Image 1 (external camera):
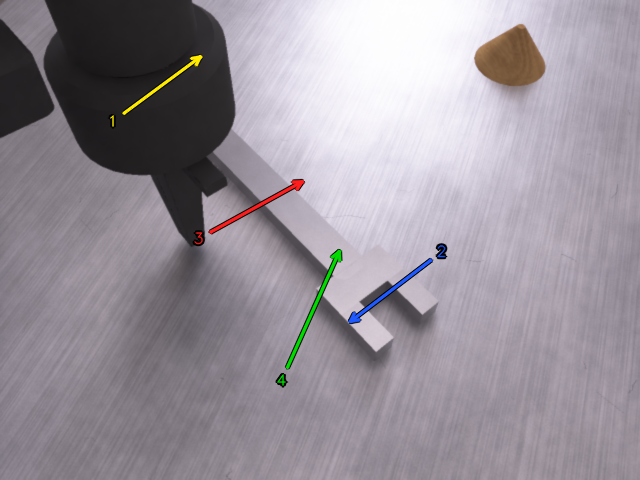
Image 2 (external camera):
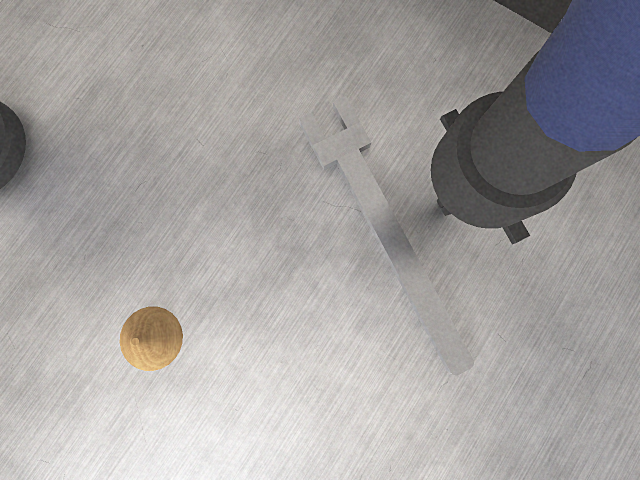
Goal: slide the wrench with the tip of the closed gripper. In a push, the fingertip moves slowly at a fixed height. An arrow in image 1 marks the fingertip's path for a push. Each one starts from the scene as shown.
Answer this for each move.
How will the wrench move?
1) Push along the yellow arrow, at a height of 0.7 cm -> It slides, and turns clockwise by about 15° (seen from above).
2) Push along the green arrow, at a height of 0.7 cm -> It slides, and turns counterclockwise by about 10° (seen from above).
